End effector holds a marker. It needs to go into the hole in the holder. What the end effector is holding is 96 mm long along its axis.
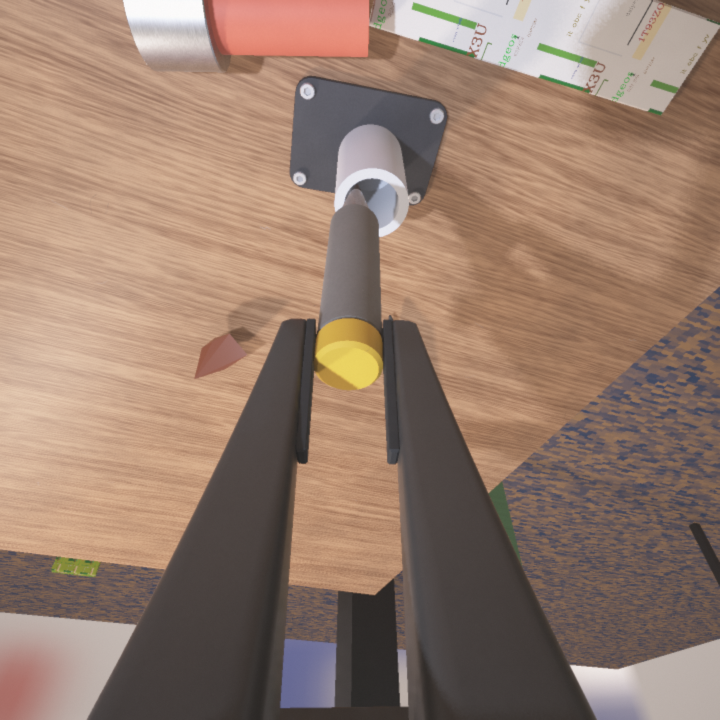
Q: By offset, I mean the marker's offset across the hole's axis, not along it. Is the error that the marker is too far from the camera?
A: No
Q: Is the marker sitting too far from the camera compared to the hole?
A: No
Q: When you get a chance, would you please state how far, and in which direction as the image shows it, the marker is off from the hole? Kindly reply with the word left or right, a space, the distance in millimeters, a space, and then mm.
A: left 6 mm
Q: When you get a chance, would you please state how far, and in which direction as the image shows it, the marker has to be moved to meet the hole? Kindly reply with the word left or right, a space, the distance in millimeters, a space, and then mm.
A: right 6 mm
